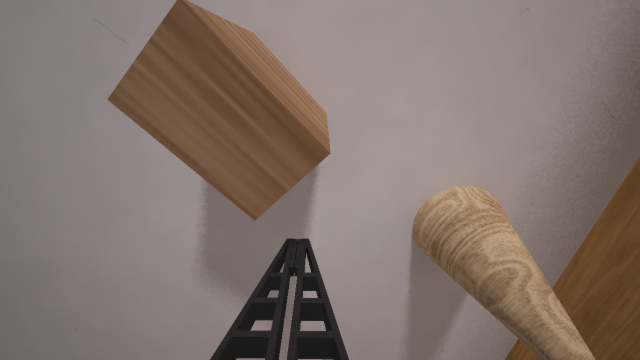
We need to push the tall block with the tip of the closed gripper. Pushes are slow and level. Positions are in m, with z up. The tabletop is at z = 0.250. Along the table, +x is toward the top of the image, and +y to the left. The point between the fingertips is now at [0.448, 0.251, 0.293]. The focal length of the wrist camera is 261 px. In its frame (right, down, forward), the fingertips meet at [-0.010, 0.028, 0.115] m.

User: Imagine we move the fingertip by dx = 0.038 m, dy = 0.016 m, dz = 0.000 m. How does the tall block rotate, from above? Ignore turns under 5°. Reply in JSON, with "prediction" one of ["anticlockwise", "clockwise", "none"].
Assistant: {"prediction": "clockwise"}

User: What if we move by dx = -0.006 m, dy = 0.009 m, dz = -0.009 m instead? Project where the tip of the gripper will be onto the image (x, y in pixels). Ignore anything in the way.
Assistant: [281, 241]
